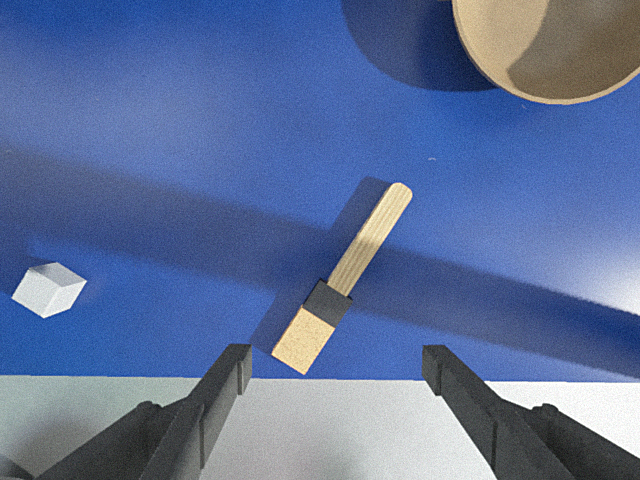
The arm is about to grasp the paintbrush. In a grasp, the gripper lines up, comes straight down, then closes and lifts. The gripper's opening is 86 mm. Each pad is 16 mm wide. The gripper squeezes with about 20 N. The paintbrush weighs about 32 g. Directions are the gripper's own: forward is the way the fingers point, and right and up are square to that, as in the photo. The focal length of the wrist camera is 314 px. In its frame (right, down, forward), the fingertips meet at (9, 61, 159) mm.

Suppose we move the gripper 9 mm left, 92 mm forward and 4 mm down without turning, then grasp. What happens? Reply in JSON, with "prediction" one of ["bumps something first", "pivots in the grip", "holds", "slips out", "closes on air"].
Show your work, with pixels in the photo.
Open fingertips: (264, 311) and (372, 312)
Their height above the table: 7 mm
Way in: clear.
The fingers overlap it by 6 mm from their tips.
Width at the pads: 46 mm
Once gripped, the pads press on it about 10° from head-on.
Weight: about 32 g
Center of mass: (338, 285), 26 mm horizontally from the middle of where it's gripped
The pads can hold that.
Answer: {"prediction": "holds"}

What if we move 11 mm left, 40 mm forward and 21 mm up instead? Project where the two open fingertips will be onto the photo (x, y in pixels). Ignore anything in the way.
(247, 297) and (383, 298)

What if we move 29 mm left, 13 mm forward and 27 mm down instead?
(205, 395) and (360, 396)
